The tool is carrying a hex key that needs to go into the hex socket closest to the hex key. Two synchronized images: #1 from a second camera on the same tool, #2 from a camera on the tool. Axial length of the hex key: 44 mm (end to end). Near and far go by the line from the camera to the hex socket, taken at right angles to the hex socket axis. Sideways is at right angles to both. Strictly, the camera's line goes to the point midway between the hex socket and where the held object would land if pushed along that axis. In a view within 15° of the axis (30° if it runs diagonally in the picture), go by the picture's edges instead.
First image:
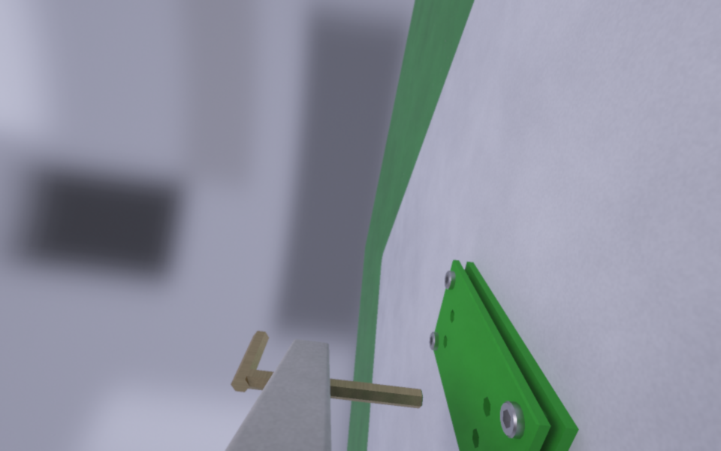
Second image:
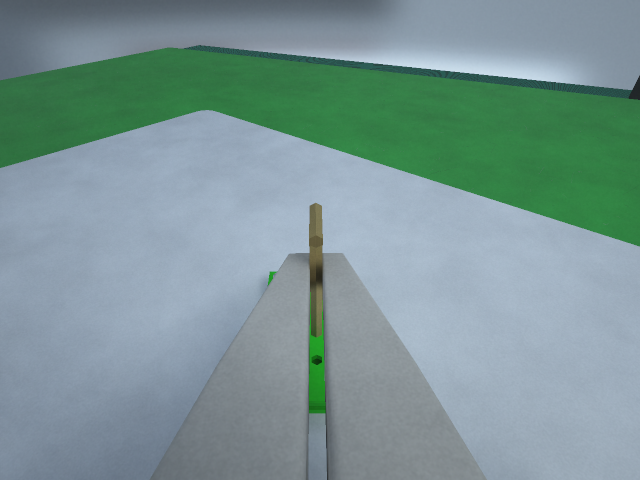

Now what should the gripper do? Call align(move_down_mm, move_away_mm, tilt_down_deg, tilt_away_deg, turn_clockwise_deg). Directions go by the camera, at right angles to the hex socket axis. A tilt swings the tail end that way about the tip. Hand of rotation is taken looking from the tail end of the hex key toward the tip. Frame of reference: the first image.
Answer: align(0.0, 0.0, 0, 0, 0)
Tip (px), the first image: (421, 398)
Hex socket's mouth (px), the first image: (486, 406)
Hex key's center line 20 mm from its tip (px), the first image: (337, 389)
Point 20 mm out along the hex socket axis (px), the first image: (404, 397)
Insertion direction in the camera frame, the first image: [0.99, 0.13, 0.03]
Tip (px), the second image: (316, 332)
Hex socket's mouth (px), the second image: (316, 359)
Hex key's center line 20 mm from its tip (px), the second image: (316, 292)
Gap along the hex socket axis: 16.0 mm
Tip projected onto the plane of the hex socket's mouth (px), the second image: (316, 359)
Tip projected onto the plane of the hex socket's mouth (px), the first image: (486, 406)
